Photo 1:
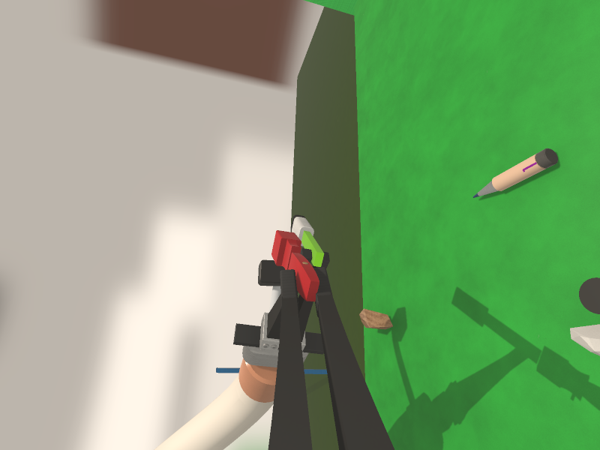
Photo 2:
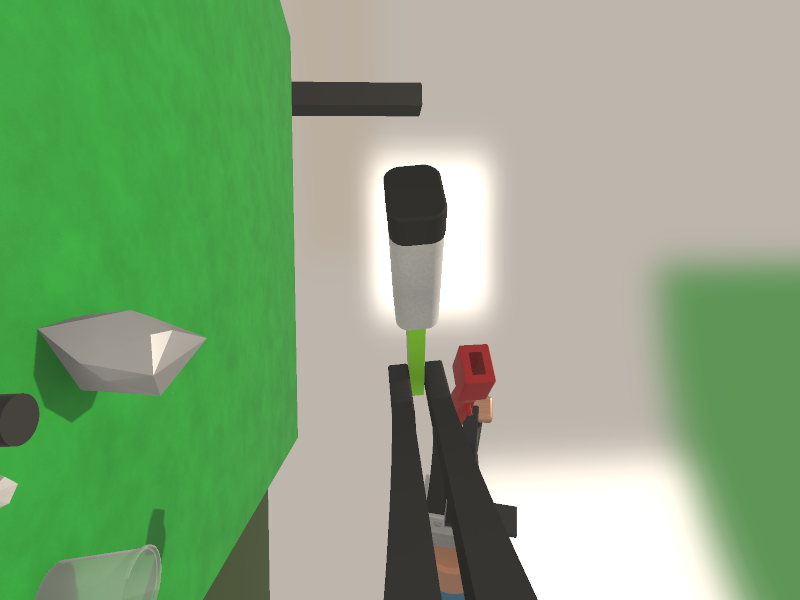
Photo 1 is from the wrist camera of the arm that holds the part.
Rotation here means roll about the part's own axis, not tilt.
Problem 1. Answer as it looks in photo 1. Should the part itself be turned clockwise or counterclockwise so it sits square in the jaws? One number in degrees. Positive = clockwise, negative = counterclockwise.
-15.1
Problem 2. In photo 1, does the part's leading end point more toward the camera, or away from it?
away
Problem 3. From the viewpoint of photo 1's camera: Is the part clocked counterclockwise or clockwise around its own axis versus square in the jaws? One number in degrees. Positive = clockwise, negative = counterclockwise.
+15.1
